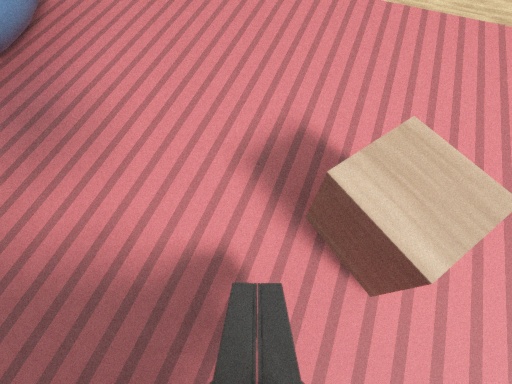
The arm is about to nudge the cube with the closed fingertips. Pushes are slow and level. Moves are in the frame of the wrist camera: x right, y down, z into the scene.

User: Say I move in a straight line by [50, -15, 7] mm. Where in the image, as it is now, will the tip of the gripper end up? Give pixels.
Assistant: [384, 250]

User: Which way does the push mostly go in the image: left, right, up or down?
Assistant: right

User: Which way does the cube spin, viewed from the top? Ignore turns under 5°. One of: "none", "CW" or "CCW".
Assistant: CCW

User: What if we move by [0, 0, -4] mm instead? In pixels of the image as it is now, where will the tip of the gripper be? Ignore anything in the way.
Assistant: [257, 300]
